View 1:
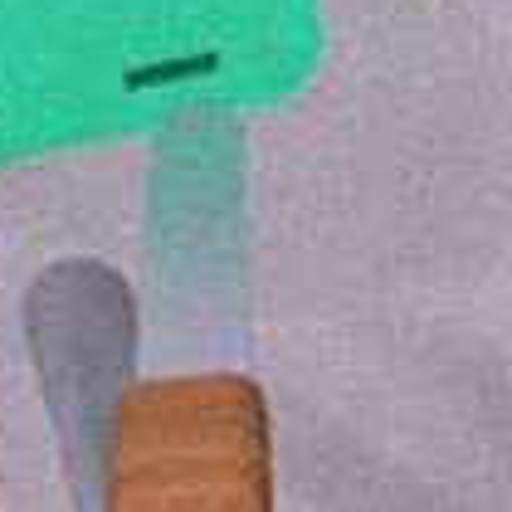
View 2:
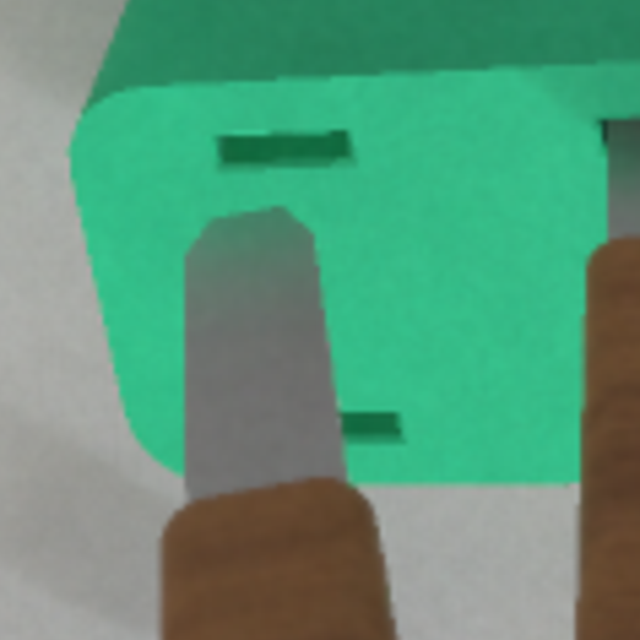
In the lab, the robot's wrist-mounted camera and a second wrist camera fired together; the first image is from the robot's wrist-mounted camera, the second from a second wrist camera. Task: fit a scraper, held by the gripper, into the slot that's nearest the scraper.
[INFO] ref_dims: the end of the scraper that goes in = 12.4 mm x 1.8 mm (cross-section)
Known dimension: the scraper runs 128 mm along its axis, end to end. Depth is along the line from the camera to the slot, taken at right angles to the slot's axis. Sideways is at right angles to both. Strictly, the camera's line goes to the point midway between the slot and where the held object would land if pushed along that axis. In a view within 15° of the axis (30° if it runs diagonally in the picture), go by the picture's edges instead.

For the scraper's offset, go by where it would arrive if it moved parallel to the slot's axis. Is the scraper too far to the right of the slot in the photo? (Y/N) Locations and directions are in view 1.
Y
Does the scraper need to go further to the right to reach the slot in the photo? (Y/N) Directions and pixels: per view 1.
N
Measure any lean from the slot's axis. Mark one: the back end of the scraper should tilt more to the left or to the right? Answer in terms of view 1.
right
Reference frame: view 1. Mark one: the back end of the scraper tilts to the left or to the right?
left
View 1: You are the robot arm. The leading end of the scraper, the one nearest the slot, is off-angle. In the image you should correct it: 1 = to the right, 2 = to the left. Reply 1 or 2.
2
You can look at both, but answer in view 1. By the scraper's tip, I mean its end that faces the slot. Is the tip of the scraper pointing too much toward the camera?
Yes
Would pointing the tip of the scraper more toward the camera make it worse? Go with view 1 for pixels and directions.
Yes
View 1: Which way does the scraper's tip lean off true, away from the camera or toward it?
Toward
